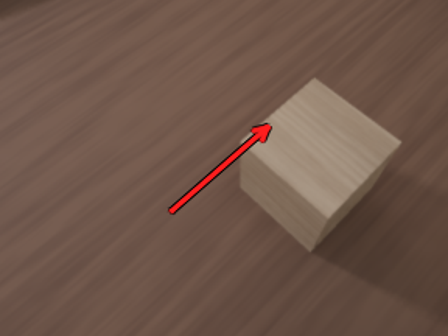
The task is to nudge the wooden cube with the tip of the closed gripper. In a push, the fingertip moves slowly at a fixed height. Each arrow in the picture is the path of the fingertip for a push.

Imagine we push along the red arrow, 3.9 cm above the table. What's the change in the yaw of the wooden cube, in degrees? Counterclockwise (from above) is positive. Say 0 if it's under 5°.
-32
